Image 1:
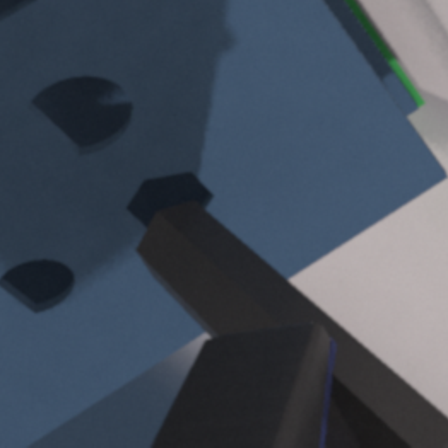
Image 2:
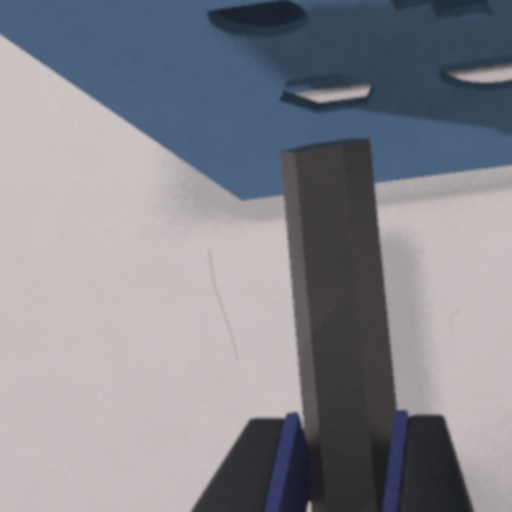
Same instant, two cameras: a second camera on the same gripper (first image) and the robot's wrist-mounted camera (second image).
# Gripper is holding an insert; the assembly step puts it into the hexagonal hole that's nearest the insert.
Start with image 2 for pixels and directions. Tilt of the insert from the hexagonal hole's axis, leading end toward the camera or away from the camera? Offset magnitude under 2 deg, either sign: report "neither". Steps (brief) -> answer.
If it were straight, the insert would be seen about 69° from end-on
It's seen about 94° from end-on
Its back end leans 94 - 69 = 25° away from the camera, so its leading end points toward the camera
Final answer: toward
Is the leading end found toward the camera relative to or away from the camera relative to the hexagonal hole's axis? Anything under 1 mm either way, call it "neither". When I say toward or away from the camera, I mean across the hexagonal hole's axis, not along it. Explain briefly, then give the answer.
Image 2: leading end at [325, 144], hexagonal hole at [327, 94]
Image 1: leading end at [173, 237], hexagonal hole at [169, 204]
Let g be the gap along the axis, d the offset away from image 2's camera, and s the offset to the right in image 2
s ≈ 0.1 mm
In image 2 it looks 6.1 mm out along the axis: 0.92 g + 0.4 d = 6.1
In image 1 it looks 0.3 mm across the axis (right is positive): 0.99 d - 0.13 s = 0.3
Solving: g = 6.5 mm, d = 0.3 mm
Final answer: neither
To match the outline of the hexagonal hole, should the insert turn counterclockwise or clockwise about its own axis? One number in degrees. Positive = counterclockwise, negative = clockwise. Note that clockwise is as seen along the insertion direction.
10
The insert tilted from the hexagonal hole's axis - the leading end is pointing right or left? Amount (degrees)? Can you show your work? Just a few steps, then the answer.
Leading end at [325, 144]
30 mm back along its center line: [349, 405]
If it were straight, that would be at [305, 425]
The difference has a component of 45.1 px right
At about 9.38 px/mm, that's 45.1 / 9.38 = 4.8 mm
Its back end leans asin(4.8 / 30) = 9° that way, so its leading end points left
Final answer: 9 deg left
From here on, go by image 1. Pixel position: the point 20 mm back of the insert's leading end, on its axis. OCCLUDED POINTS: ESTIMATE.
[248, 308]
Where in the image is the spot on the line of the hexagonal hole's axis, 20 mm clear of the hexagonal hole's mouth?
[177, 321]
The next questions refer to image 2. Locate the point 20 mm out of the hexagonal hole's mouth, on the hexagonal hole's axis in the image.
[316, 259]
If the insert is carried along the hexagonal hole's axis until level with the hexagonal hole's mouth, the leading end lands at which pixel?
[328, 95]
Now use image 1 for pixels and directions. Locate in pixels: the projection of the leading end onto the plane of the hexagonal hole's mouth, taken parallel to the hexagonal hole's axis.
[171, 203]
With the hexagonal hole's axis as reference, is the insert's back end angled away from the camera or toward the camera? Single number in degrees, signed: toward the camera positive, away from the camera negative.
14
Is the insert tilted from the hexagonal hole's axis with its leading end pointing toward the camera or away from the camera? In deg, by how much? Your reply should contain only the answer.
14 deg away
